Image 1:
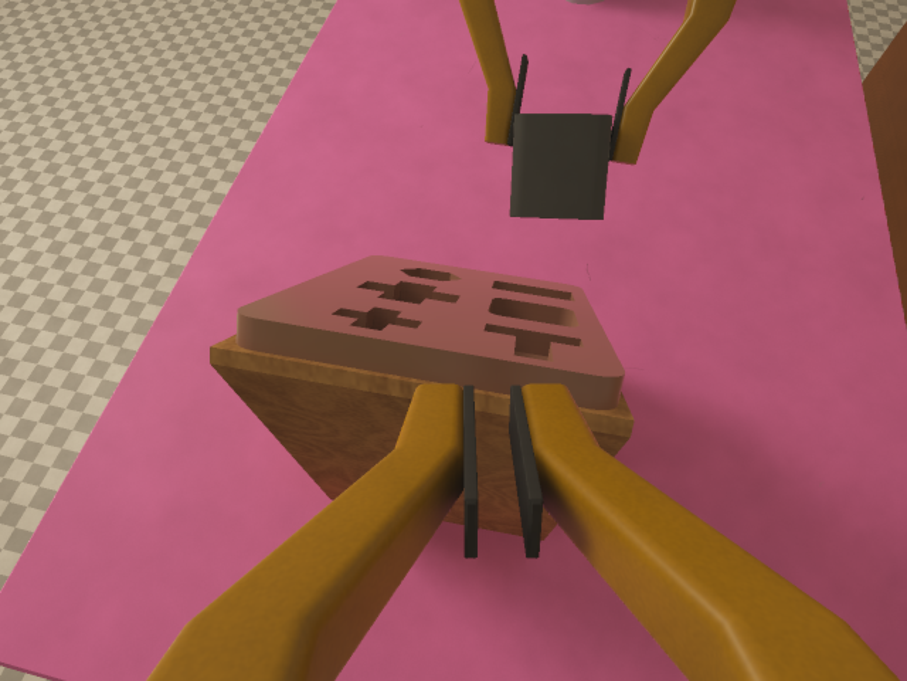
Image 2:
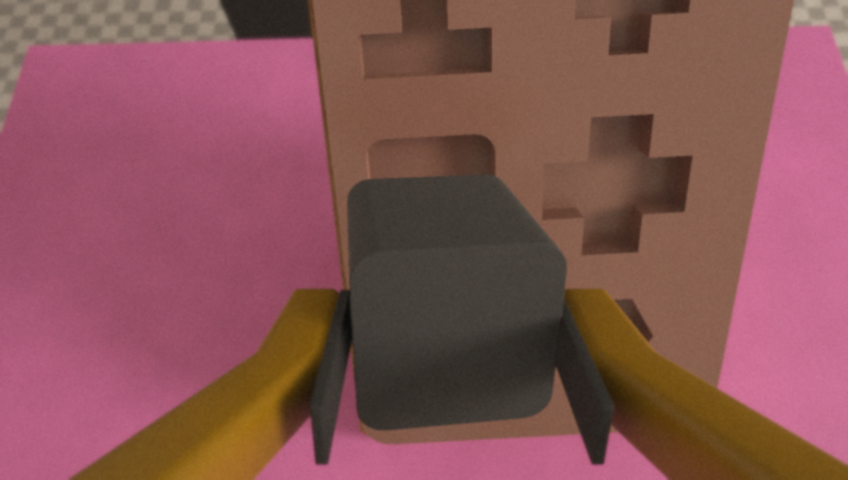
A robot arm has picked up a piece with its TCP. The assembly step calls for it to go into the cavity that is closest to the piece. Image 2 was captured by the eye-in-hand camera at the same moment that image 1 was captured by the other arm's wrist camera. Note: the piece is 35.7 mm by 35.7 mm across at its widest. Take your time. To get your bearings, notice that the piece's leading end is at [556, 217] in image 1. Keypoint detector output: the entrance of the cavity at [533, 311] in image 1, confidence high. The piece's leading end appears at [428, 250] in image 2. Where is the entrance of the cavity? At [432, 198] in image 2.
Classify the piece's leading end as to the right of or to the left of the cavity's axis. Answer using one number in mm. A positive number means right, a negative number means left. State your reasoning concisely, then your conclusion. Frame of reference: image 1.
Leading end at [556, 217], cavity at [533, 311]
Gap along the axis ≈ 40.4 mm
Pushed straight in, it lands at [539, 313]
Its miss has a component of 6.2 px right
Scale that way ≈ 2.37 px/mm
Offset = 6.2 / 2.37 = 2.6 mm
=> 2.6
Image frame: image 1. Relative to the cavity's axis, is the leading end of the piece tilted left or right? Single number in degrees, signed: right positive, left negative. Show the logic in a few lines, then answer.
Leading end at [556, 217]
30 mm back along its center line: [561, 139]
If it were straight, that would be at [569, 139]
The difference has a component of 8.4 px left
At about 2.57 px/mm, that's 8.4 / 2.57 = 3.3 mm
Its rear end leans asin(3.3 / 30) = 6° that way, so its leading end points right
=> 6
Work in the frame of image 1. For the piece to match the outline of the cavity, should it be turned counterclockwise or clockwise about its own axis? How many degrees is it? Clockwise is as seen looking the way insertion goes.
3 degrees counterclockwise
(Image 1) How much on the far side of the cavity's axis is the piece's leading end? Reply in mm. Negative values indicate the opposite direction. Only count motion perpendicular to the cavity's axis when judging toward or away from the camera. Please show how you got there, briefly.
Image 1: leading end at [556, 217], cavity at [533, 311]
Image 2: leading end at [428, 250], cavity at [432, 198]
Let g be the gap along the axis, d the offset away from image 1's camera, and s the offset to the right in image 1
s ≈ 2.6 mm
In image 1 it looks 39.2 mm out along the axis: 0.98 g + 0.2 d = 39.2
In image 2 it looks 11.8 mm out along the axis: 0.34 g + 0.93 d - 0.1 s = 11.8
Solving: g = 40.4 mm, d = -1.8 mm
=> -1.8
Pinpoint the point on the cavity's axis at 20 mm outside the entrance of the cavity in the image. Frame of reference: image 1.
[541, 265]
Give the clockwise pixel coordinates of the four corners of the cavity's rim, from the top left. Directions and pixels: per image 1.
[493, 296], [573, 309], [580, 328], [486, 313]
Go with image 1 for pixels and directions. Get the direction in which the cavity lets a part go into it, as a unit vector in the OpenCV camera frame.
[-0.14, 0.96, 0.26]
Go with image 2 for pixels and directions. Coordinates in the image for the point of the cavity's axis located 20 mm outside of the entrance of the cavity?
[435, 224]
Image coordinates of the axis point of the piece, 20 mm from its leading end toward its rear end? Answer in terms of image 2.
[442, 293]
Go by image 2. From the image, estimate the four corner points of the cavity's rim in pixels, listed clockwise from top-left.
[364, 140], [495, 132], [495, 251], [375, 258]
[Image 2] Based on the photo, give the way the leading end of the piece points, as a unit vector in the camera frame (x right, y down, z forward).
[-0.13, -0.40, 0.91]
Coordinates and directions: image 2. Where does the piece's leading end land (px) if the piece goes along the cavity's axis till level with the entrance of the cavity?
[423, 192]
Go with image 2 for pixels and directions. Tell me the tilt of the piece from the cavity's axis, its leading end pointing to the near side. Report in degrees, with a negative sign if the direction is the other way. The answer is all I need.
1
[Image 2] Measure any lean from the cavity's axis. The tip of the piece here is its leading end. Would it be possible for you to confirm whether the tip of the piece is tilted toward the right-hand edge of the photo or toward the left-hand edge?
It is tilted toward the left-hand edge.
